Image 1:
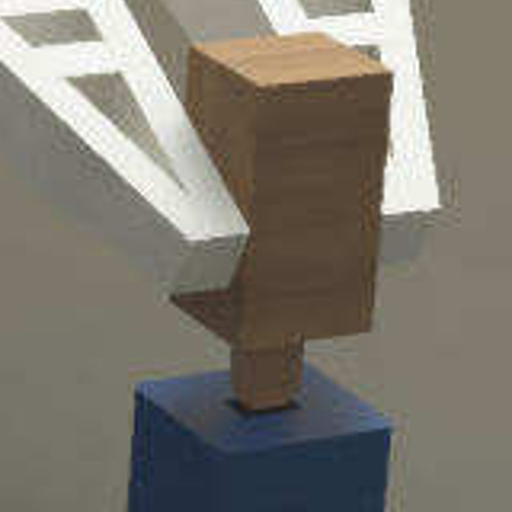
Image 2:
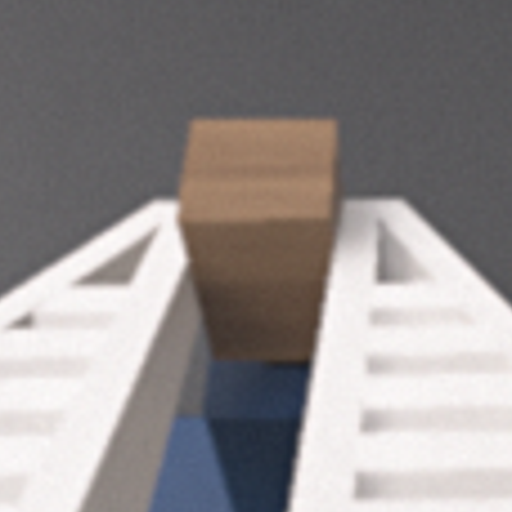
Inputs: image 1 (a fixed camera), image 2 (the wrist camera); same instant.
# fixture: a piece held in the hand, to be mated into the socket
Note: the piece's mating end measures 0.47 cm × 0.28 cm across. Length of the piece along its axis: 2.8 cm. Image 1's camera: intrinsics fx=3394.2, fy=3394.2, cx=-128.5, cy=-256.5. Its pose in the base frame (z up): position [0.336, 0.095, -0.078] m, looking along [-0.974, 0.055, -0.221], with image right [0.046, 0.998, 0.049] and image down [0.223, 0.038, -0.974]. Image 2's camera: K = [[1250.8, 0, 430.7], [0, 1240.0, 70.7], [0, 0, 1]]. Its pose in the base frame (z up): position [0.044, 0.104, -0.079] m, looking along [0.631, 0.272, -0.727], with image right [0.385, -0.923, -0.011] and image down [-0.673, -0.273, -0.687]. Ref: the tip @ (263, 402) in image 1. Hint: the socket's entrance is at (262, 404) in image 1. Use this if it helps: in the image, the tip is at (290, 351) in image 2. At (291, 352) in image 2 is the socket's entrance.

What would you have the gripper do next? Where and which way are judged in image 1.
It's lined up and straight, so slide it straight in.
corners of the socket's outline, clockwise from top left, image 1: (225, 401), (279, 392), (300, 407), (245, 416)
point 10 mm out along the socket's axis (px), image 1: (272, 281)
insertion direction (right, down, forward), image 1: [-0.05, 0.97, 0.22]
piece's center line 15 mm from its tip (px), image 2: (274, 260)
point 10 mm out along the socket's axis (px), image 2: (280, 293)
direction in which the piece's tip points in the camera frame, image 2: [0.01, 0.69, 0.73]
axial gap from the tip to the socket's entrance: 0.2 mm
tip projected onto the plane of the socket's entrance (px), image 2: (291, 351)
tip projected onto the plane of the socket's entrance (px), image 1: (262, 404)
